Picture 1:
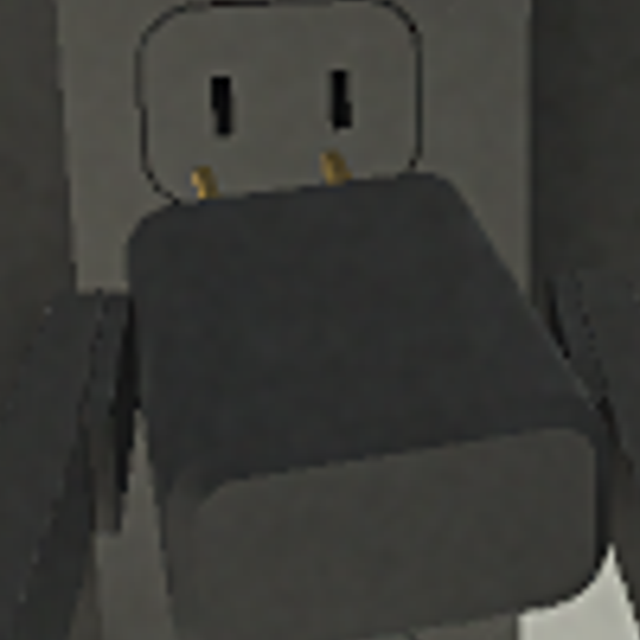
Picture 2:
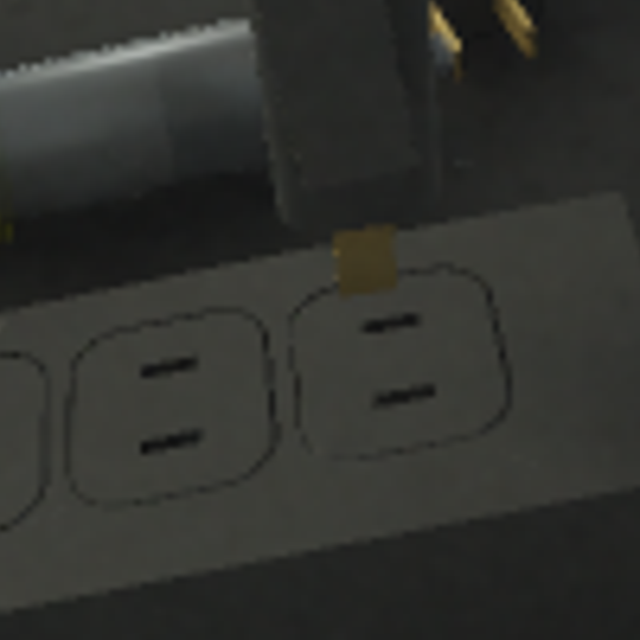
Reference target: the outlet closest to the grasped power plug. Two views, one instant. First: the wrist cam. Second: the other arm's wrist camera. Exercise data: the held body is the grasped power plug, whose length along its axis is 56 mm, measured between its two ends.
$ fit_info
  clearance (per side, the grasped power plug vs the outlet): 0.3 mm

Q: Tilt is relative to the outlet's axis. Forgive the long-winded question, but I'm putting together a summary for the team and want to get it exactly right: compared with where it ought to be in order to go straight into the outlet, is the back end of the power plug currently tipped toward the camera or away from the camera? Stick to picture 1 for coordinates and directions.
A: Toward
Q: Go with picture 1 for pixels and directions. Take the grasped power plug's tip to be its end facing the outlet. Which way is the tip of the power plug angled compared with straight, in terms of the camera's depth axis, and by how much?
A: Away from the camera, 4°
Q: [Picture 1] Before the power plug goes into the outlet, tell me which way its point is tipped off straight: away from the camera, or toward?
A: Away
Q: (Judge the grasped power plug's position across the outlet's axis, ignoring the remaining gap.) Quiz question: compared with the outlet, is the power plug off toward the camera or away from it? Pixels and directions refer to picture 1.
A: Away from it
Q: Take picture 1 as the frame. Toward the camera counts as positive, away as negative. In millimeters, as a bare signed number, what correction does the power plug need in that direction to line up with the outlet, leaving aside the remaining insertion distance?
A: 1.4
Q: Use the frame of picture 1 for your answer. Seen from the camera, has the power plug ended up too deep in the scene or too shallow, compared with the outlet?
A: Too deep
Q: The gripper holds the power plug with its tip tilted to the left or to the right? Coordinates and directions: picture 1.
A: The tip is tilted to the left.
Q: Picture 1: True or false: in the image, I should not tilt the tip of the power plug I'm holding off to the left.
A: True
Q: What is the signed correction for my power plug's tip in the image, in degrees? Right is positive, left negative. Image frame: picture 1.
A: 7°
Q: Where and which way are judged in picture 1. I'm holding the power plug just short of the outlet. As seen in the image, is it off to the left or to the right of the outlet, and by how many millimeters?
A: To the left, 2.0 mm
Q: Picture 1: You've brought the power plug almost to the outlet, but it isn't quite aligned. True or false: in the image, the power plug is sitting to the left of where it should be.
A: True
